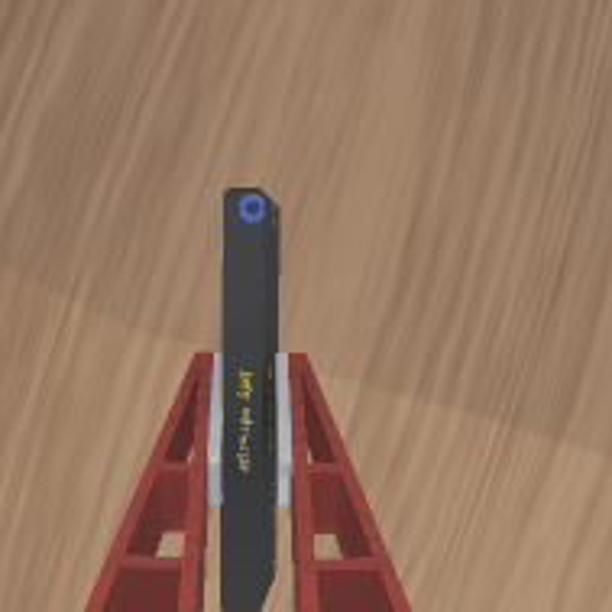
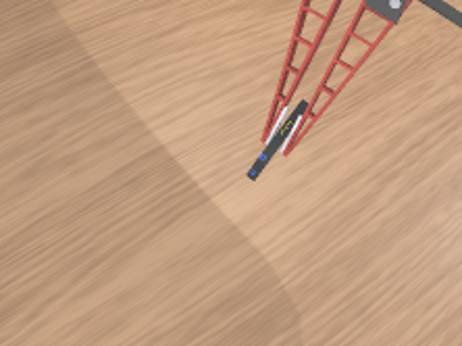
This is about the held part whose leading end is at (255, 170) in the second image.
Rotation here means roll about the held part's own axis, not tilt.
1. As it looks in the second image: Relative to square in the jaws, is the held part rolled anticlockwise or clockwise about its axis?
Clockwise
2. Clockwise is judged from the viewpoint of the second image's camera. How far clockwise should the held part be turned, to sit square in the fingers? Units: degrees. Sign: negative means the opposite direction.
-8
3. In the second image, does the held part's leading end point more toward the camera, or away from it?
Toward
